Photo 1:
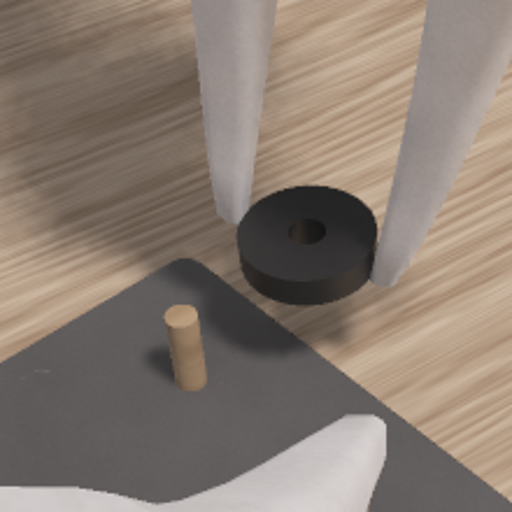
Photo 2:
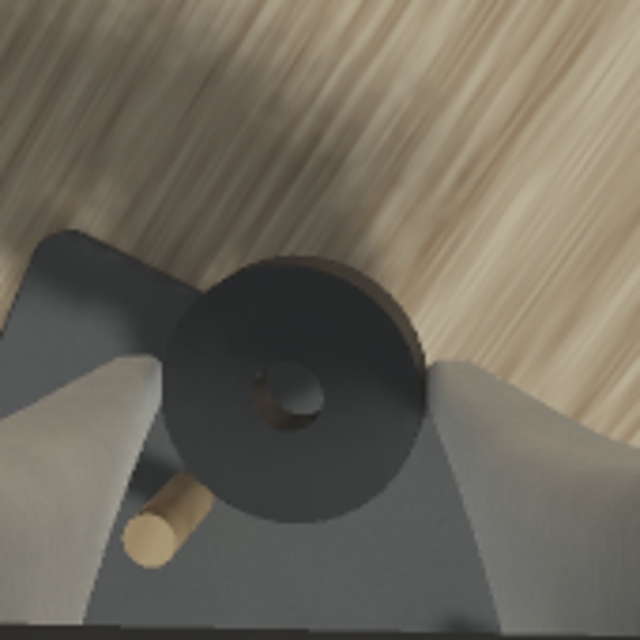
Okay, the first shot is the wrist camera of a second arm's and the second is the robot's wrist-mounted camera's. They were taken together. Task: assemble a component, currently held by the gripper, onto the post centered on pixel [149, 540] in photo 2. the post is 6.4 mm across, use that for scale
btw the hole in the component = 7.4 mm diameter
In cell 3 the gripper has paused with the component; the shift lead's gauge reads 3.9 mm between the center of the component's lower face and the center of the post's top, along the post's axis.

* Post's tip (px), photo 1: (181, 315)
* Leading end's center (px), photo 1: (309, 257)
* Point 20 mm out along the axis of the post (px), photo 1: (168, 237)
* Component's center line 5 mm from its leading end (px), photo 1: (307, 238)
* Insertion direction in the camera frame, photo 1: [-0.03, 0.65, 0.76]
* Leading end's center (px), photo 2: (300, 381)
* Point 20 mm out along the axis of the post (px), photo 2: (93, 602)
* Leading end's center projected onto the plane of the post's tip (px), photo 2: (307, 373)
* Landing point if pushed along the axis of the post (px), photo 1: (310, 272)
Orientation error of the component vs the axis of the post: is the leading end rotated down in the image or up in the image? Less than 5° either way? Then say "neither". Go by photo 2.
neither
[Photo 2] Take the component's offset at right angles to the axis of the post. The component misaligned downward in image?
No
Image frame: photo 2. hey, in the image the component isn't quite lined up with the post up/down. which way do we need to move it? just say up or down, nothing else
down
